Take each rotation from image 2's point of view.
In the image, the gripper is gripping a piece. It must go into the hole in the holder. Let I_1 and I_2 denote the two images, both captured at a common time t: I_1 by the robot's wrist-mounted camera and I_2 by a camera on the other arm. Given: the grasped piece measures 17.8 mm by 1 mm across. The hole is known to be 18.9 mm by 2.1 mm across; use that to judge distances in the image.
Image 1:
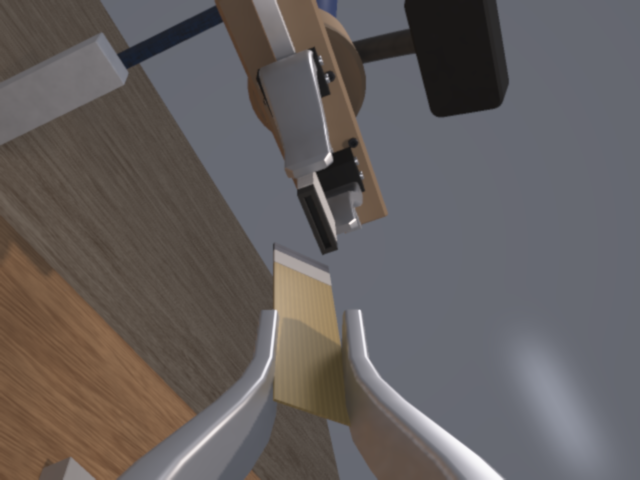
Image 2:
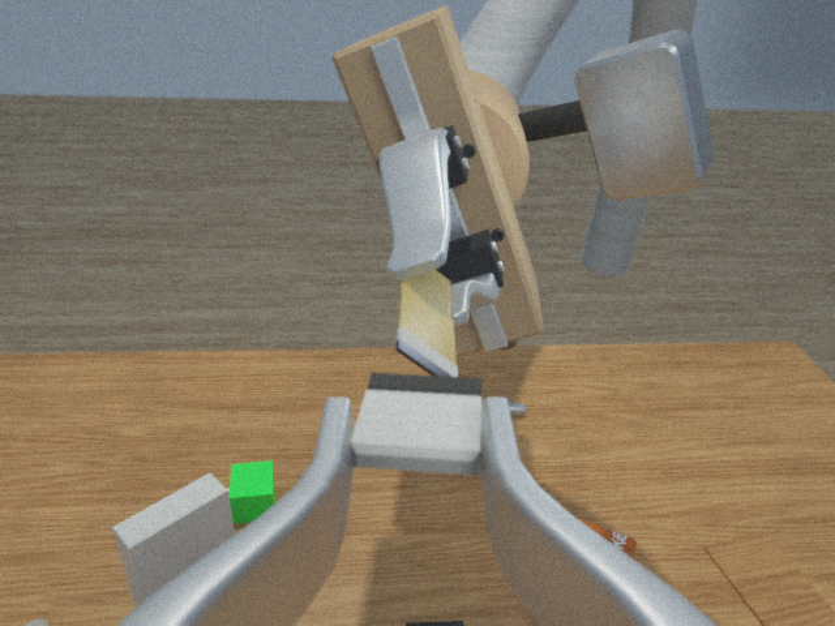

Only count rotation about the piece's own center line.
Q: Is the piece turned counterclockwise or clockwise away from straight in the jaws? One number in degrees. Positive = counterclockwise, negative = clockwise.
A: 30
